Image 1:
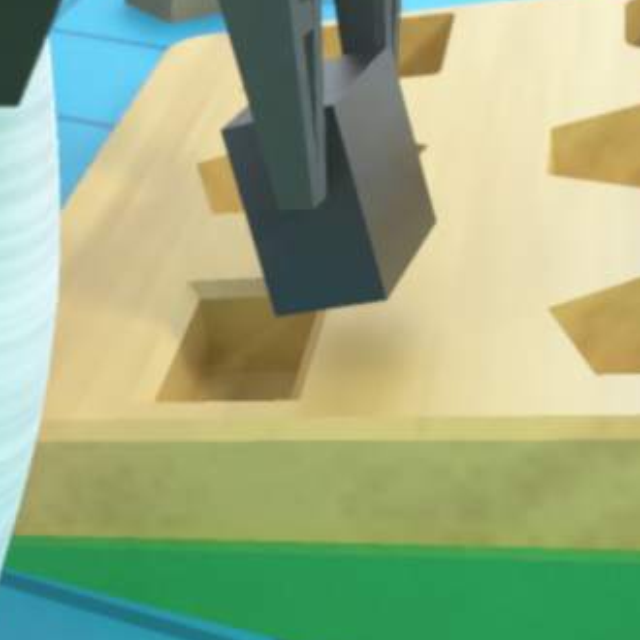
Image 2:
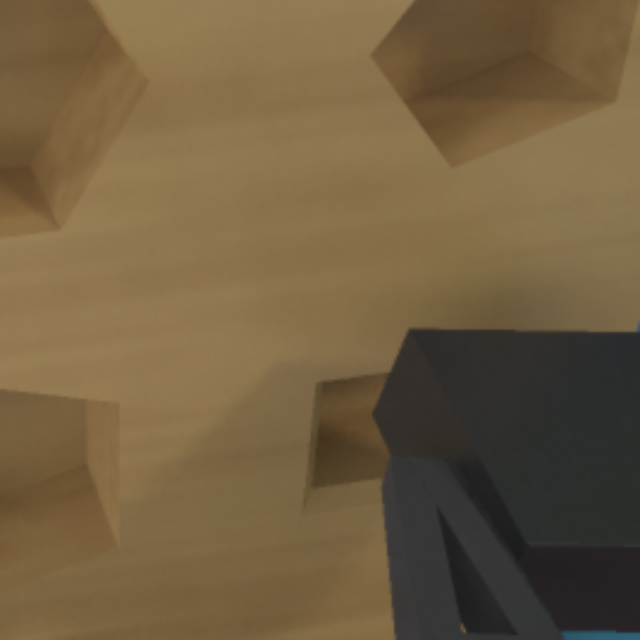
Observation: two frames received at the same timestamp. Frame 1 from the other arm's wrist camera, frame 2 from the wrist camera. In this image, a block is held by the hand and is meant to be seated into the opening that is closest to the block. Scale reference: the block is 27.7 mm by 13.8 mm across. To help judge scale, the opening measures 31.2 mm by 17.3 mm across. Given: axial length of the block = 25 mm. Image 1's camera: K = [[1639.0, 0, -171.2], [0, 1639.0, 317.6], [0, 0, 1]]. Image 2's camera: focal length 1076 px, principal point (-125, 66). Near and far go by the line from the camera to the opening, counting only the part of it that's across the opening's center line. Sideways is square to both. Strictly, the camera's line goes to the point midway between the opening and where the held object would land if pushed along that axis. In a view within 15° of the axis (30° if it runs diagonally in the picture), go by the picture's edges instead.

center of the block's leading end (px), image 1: (358, 268)
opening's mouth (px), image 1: (238, 335)
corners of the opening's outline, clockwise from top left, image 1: (197, 286), (321, 280), (285, 392), (148, 394)
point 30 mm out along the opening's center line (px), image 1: (205, 126)
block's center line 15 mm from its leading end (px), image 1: (327, 158)
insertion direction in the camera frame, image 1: [0.24, 0.89, 0.40]
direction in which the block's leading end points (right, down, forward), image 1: [0.33, 0.91, 0.23]
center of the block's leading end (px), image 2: (515, 374)
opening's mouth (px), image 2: (447, 430)
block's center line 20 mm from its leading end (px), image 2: (622, 544)
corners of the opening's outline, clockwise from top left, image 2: (331, 392), (582, 357), (557, 466), (318, 500)
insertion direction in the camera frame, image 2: [-0.10, -0.41, 0.91]
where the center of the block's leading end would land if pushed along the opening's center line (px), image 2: (466, 322)
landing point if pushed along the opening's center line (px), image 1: (366, 331)
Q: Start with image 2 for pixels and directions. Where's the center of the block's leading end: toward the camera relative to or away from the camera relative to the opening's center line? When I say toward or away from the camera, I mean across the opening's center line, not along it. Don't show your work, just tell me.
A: toward
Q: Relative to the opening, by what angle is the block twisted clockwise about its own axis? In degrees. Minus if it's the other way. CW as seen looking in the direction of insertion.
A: 6.0
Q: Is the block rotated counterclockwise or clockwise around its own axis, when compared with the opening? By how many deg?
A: clockwise, 6.0°
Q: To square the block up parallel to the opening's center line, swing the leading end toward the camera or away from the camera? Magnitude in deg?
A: away, 3.5°
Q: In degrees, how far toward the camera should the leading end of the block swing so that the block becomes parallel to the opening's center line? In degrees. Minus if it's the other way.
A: -3.5
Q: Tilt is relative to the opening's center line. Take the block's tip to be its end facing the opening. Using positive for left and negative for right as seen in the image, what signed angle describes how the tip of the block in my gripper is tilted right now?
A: -10.6°
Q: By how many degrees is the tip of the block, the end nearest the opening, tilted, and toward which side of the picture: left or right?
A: 10.6° to the right
